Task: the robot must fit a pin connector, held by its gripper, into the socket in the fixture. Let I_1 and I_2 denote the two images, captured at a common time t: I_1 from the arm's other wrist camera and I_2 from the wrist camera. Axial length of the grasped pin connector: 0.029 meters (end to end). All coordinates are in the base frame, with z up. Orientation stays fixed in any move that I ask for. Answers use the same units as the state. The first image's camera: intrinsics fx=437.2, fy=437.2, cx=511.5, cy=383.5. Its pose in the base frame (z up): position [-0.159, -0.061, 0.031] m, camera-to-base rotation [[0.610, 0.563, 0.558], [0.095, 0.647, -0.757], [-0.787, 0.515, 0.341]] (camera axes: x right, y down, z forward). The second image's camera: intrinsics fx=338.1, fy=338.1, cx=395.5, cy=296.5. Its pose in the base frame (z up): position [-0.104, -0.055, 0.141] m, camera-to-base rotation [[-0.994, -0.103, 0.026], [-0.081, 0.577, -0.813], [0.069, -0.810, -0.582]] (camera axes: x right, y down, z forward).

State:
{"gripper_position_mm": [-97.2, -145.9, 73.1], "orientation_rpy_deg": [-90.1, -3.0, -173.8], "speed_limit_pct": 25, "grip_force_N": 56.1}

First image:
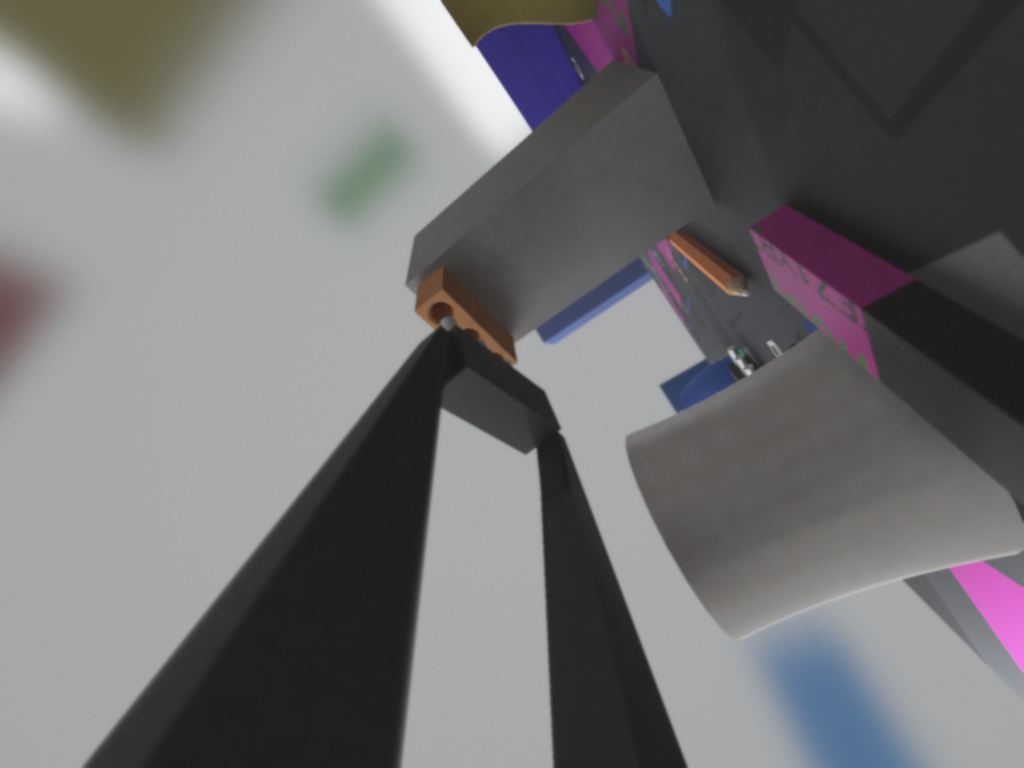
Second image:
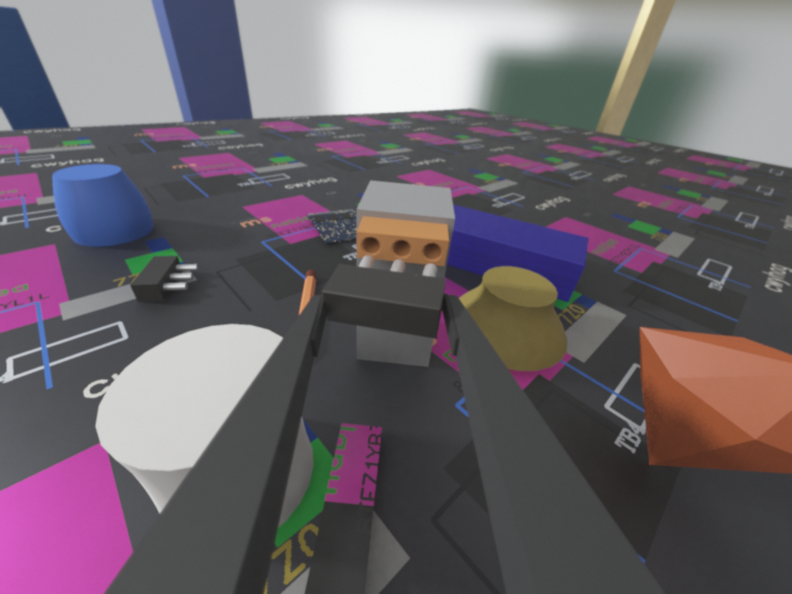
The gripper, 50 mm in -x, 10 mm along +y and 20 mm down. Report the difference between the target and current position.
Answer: [-50.0, 10.0, -20.0]
